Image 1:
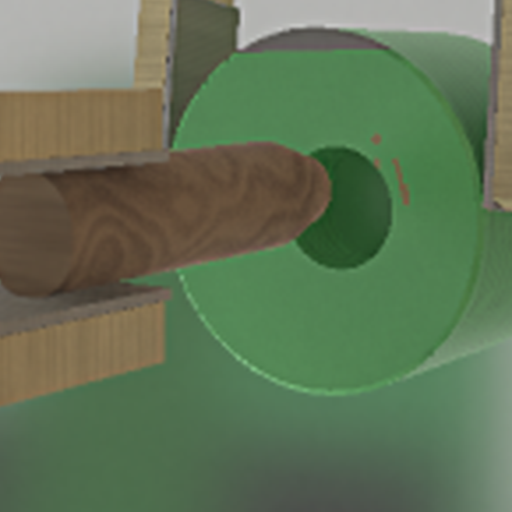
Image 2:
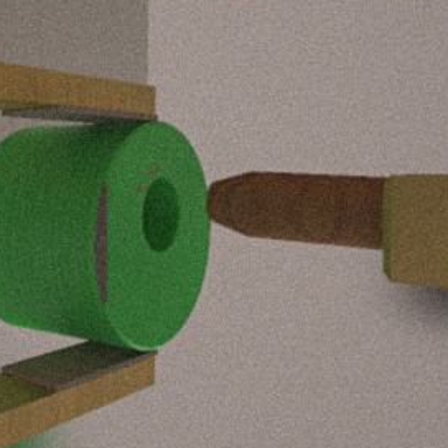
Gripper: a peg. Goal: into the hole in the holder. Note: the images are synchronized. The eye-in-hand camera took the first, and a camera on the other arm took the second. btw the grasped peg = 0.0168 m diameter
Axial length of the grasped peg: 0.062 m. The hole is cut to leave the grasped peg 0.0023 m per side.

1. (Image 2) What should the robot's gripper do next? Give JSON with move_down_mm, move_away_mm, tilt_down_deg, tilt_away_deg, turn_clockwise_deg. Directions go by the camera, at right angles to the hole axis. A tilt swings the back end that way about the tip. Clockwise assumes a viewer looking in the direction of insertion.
{"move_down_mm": 4.3, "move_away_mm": 5.3, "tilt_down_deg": -2, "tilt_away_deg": -2, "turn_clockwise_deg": 0}
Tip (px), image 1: (302, 188)
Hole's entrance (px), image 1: (336, 207)
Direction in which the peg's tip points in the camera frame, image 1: [0.67, -0.05, 0.74]
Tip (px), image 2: (214, 201)
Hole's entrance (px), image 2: (161, 214)
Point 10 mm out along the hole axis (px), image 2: (193, 216)
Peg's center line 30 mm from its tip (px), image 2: (332, 209)
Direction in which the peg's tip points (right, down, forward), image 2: [-0.85, -0.04, 0.52]
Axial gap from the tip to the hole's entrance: 19 mm
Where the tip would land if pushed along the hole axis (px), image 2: (152, 199)
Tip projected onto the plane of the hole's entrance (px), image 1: (360, 180)
